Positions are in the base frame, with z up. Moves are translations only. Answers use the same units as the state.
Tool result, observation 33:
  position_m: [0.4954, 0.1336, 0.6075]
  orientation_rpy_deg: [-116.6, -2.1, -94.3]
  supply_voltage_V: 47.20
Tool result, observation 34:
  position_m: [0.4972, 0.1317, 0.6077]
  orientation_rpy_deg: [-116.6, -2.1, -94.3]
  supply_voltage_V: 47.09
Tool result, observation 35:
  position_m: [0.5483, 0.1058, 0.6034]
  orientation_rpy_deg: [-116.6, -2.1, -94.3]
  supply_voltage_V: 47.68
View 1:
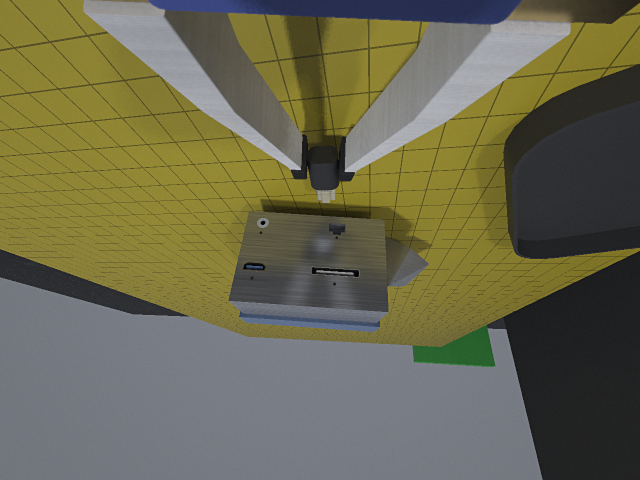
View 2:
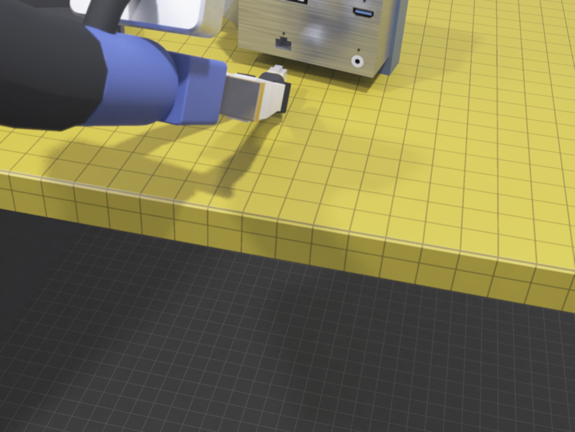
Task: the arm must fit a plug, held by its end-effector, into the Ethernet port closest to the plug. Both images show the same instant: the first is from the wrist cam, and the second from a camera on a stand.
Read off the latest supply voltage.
47.68 V

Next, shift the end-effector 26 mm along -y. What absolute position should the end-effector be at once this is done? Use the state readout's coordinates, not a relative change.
[0.5483, 0.0798, 0.6034]
